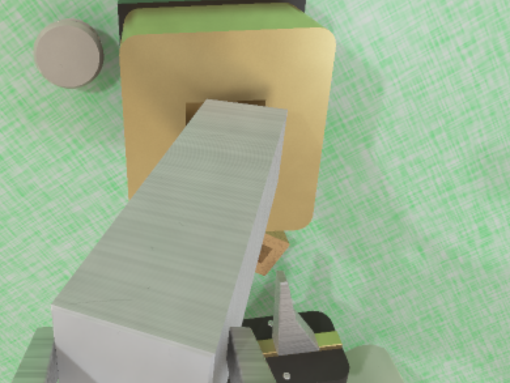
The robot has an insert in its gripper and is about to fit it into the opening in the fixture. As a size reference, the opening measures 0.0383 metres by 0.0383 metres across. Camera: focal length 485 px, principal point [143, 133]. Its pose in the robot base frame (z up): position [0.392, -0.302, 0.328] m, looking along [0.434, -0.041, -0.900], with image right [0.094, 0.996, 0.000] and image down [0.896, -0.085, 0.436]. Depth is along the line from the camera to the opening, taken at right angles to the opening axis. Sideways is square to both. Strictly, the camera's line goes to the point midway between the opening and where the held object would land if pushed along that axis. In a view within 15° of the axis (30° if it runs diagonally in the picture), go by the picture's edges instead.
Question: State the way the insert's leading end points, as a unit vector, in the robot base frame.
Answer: [0.06, 0.35, -0.93]
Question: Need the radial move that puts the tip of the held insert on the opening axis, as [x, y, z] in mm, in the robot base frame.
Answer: [2.1, -7.5, 0.0]
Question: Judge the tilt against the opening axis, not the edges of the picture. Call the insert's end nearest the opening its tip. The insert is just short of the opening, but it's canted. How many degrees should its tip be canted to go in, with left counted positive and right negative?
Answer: +18°
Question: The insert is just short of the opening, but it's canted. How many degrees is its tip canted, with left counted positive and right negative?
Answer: -18°
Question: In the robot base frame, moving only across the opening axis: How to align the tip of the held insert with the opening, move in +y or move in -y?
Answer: -y
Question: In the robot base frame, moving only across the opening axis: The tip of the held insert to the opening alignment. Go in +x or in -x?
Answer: +x
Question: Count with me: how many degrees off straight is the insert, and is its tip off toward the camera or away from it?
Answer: 10 degrees, away from the camera.
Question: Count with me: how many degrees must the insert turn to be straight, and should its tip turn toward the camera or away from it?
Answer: 10 degrees, toward the camera.
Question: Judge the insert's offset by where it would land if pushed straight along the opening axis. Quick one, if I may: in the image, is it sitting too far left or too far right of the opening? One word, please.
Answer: right
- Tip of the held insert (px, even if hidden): [242, 139]
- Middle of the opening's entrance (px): [224, 137]
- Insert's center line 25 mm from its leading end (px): [232, 162]
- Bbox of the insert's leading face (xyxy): [204, 100, 286, 179]
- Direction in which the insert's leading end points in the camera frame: [0.35, -0.38, 0.85]
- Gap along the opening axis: 8.7 mm
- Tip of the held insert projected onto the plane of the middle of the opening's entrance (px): [239, 132]
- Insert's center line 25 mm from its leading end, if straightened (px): [253, 165]
